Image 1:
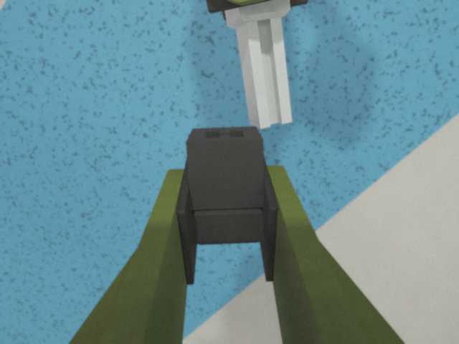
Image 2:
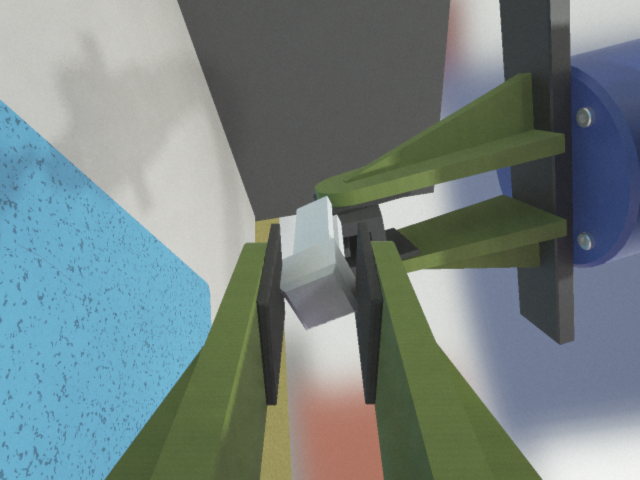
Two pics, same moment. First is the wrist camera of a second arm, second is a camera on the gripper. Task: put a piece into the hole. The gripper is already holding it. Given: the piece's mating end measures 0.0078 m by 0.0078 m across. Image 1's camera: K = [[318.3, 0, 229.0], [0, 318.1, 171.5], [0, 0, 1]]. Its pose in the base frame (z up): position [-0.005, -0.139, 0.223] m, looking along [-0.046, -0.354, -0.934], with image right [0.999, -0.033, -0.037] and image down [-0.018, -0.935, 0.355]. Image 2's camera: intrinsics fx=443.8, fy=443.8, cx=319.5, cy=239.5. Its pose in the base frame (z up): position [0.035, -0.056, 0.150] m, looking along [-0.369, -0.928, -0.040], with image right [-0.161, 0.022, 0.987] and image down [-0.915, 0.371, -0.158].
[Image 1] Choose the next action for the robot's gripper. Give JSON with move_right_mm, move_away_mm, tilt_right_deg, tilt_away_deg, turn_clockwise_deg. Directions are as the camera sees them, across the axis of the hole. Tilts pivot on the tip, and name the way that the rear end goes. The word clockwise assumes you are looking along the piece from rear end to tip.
{"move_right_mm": -10.6, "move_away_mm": -7.7, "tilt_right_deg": 8, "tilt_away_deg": 1, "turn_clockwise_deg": 13}

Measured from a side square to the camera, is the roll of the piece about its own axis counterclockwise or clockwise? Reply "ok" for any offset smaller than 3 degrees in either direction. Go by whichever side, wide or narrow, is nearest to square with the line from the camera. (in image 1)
Counterclockwise

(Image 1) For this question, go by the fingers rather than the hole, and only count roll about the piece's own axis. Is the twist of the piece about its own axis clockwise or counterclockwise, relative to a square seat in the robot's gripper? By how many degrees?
Counterclockwise, 25.2 degrees
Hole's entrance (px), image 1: (224, 133)
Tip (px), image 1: (270, 123)
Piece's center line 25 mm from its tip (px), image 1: (255, 9)
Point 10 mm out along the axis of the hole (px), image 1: (222, 86)
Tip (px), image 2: (319, 216)
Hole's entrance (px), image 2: (356, 251)
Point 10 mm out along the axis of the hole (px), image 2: (358, 269)
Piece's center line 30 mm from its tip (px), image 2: (320, 291)
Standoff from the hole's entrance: 0.8 mm
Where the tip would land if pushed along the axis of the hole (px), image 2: (319, 215)
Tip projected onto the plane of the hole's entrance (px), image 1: (270, 126)

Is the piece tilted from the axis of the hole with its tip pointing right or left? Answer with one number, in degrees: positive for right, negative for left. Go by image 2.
-1.5

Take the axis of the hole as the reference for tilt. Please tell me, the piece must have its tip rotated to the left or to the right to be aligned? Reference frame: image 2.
To the right.

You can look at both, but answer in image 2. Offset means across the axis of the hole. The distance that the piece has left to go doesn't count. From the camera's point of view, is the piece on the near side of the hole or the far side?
The near side.

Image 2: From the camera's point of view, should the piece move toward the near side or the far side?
Toward the far side.
